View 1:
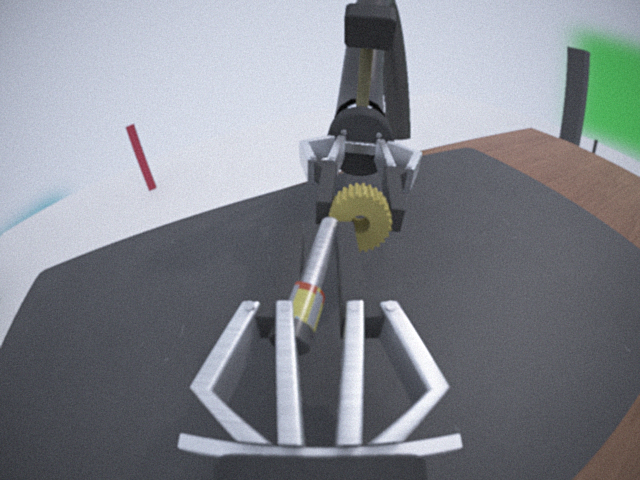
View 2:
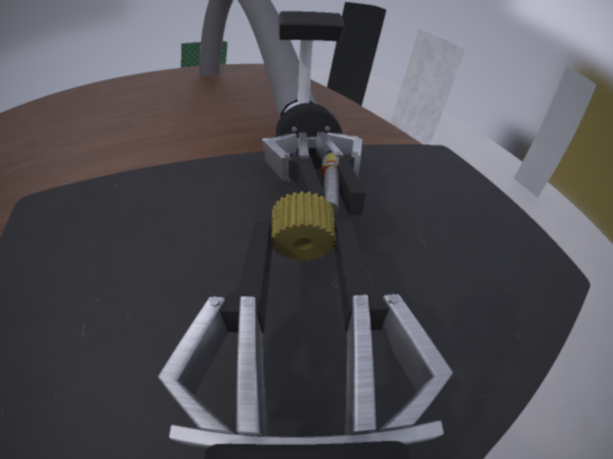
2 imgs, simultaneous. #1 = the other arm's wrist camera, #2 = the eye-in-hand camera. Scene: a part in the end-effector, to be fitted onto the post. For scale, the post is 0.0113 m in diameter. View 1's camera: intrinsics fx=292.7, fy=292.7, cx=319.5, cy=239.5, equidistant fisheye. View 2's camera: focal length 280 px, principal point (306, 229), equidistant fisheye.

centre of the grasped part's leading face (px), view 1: (360, 224)
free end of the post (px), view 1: (330, 225)
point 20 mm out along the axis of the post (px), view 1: (337, 206)
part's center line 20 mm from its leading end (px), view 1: (359, 212)
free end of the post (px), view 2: (330, 209)
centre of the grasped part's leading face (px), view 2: (303, 212)
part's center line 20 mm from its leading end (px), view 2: (303, 238)
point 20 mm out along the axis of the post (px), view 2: (328, 228)
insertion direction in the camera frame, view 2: [0.11, -0.62, 0.78]
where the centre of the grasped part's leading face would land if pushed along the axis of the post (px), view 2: (303, 208)
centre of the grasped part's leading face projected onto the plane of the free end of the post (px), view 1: (358, 230)
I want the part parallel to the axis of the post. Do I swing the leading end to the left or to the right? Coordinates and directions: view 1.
left
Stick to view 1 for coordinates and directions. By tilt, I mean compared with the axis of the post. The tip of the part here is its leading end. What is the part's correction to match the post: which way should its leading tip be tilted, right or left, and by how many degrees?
Left, 4.7 degrees
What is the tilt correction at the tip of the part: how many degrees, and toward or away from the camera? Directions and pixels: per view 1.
15.1° away from the camera
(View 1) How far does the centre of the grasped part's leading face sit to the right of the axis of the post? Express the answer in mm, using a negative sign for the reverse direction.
16.8
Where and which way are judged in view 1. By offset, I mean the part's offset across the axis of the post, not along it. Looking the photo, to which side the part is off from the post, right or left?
Right
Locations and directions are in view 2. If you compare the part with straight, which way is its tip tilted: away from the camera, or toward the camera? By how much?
Toward the camera, 13.7 degrees
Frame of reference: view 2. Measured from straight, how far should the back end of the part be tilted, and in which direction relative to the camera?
13.7°, toward the camera
